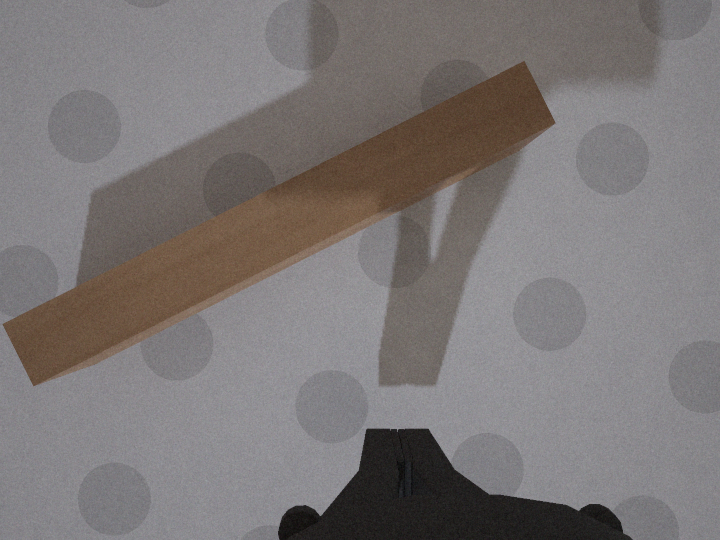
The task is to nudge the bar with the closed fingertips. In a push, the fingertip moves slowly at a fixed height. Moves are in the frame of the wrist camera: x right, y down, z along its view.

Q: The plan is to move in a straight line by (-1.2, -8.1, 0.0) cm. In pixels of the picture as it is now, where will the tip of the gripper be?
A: (354, 153)

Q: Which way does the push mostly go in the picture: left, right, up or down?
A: up

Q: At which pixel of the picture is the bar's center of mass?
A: (287, 228)

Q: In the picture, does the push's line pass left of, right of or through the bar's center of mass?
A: Right of it

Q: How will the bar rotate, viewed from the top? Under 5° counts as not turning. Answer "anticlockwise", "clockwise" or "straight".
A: anticlockwise
